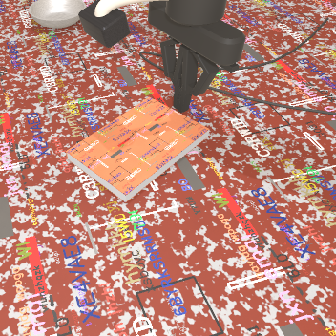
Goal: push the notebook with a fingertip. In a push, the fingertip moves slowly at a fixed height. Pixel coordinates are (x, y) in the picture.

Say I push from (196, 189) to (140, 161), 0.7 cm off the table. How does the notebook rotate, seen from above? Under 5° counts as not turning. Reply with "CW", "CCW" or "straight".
CW
